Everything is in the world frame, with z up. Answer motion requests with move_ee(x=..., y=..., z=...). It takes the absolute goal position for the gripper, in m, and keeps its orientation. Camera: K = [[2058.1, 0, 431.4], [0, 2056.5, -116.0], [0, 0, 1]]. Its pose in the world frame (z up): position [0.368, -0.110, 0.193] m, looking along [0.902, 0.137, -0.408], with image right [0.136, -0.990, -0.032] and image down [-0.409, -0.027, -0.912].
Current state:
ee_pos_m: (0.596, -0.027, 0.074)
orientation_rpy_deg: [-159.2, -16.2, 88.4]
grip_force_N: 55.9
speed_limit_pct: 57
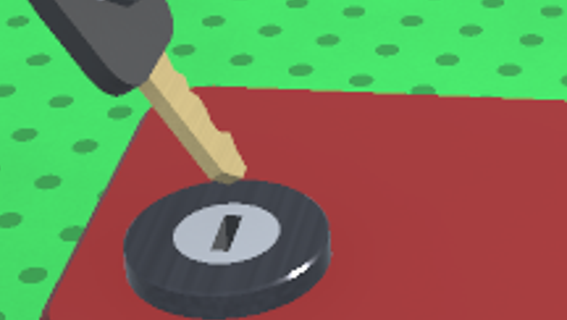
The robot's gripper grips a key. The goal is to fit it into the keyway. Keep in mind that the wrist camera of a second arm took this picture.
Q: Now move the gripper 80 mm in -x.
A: move_ee(x=0.516, y=-0.027, z=0.074)
